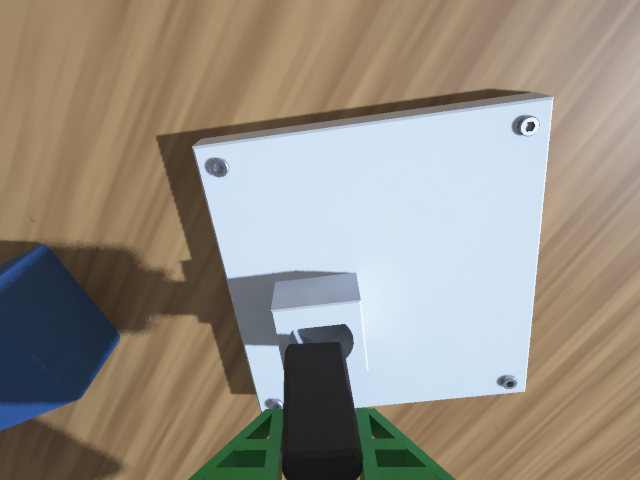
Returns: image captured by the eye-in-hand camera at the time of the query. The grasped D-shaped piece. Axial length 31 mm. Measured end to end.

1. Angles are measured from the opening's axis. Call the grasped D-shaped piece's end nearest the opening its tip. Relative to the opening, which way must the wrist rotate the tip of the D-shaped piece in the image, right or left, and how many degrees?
Right, 3.1 degrees

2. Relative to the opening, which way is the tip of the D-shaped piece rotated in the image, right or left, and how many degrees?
Left, 3.1 degrees

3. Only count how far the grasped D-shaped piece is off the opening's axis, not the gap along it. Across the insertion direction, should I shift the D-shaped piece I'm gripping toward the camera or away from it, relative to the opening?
I should shift it toward the camera.

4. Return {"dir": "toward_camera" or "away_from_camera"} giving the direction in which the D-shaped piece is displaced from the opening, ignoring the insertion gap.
{"dir": "away_from_camera"}

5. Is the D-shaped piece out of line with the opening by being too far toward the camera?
No

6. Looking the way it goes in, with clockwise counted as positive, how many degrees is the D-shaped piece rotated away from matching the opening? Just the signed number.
+7.1

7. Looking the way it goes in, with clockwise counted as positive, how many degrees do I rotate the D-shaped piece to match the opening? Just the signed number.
-7.1

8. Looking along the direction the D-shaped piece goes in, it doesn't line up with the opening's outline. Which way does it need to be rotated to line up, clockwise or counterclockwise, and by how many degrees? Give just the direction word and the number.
counterclockwise 7.1

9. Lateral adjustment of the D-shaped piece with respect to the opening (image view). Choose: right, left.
Right

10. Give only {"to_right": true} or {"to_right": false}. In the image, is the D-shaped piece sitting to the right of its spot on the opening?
{"to_right": false}
